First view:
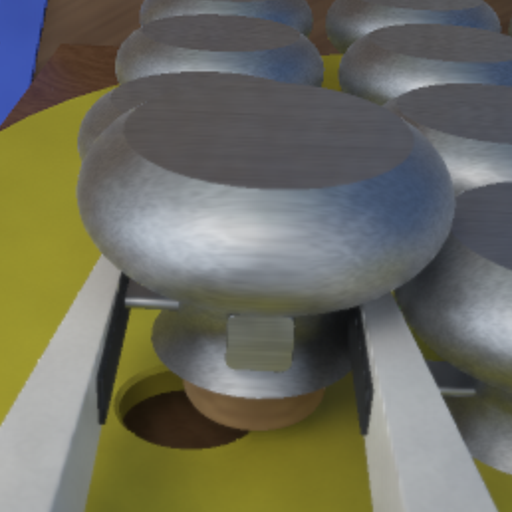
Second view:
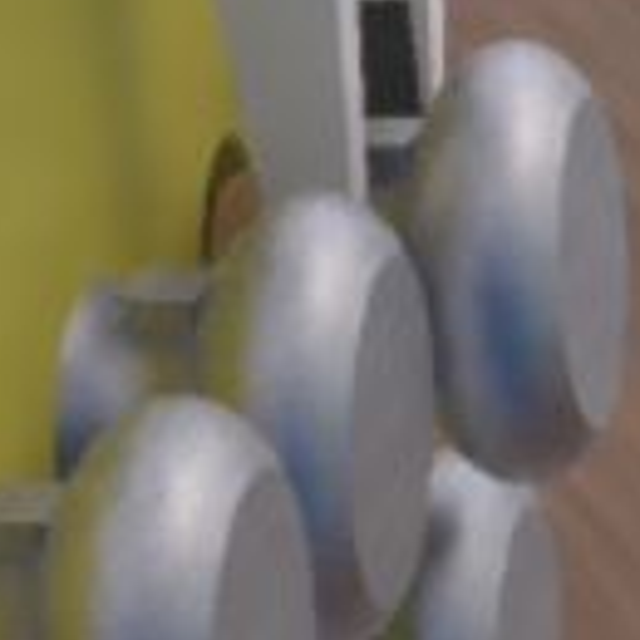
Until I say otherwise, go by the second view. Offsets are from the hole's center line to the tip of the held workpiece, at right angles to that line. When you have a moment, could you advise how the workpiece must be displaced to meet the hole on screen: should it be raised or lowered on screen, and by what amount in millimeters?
Raised, 3.9 mm
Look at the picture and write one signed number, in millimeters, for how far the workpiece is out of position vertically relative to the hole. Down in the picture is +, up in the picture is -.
+3.9 mm
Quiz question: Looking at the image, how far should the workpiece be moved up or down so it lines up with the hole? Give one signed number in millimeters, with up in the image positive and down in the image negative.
+3.9 mm
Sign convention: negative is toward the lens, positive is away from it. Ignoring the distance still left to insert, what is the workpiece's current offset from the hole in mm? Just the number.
-8.5
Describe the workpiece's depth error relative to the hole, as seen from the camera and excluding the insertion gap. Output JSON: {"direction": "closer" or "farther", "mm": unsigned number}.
{"direction": "closer", "mm": 8.5}
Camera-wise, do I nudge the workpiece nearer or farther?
farther
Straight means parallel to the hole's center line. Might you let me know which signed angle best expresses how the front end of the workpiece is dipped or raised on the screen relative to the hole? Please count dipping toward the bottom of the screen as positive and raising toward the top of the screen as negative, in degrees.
+2.7°
